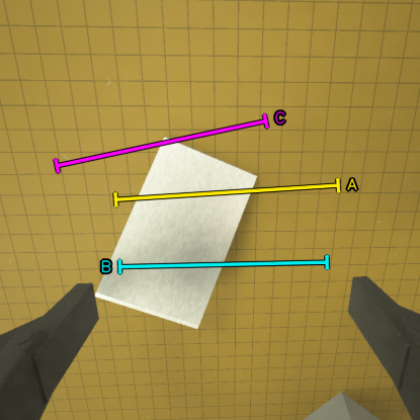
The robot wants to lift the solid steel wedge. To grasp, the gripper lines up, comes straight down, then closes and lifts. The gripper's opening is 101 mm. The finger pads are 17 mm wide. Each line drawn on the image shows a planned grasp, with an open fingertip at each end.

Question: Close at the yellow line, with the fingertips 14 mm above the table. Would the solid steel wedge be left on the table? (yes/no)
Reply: yes
